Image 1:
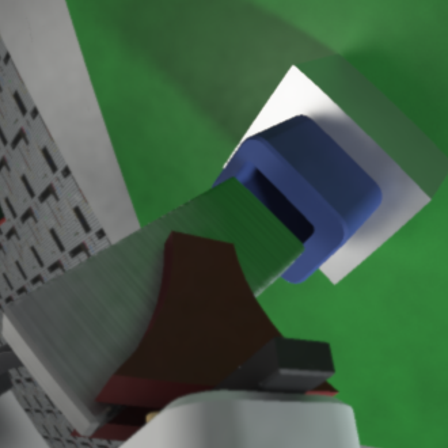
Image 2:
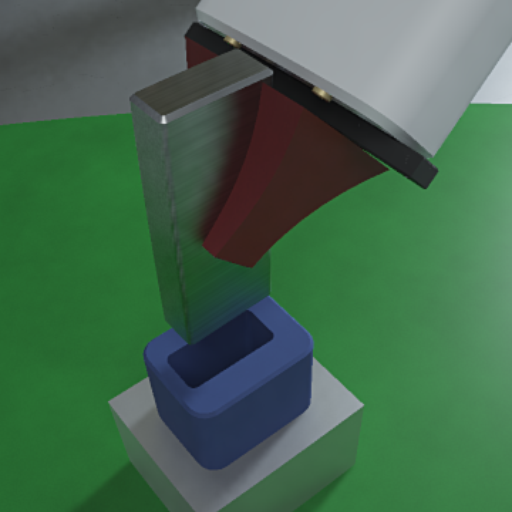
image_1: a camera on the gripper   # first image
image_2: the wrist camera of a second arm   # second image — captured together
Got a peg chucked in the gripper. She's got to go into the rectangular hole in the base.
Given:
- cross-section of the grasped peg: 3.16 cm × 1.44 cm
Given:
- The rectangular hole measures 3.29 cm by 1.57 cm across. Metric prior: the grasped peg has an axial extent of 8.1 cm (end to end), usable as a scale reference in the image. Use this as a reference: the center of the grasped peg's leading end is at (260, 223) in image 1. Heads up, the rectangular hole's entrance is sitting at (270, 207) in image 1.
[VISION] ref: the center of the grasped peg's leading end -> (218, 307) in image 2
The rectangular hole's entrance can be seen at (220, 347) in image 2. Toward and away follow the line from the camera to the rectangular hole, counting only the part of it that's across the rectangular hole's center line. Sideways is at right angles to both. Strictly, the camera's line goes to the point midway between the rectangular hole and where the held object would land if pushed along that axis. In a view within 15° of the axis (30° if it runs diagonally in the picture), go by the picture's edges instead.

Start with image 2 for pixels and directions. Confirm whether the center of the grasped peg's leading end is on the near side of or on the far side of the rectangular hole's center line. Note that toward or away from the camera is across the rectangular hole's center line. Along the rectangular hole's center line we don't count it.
far side
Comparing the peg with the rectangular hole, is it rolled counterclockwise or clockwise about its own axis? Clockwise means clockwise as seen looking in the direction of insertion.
counterclockwise
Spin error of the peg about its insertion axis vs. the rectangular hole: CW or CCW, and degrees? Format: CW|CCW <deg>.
CCW 2
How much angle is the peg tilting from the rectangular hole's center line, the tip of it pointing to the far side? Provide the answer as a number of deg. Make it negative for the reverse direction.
2
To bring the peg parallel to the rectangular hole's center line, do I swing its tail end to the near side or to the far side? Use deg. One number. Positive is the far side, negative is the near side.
2
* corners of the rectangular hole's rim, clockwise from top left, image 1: (247, 157), (317, 229), (291, 255), (226, 187)
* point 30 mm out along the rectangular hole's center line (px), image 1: (216, 245)
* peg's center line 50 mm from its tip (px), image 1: (144, 306)
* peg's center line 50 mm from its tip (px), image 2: (208, 182)
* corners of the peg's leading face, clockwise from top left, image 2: (168, 319), (243, 272), (267, 294), (191, 344)
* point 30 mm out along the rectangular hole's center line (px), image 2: (213, 282)
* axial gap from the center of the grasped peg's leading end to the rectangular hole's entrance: 14 mm
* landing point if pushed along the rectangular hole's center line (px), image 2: (221, 335)
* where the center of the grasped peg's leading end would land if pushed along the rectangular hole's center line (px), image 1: (282, 207)
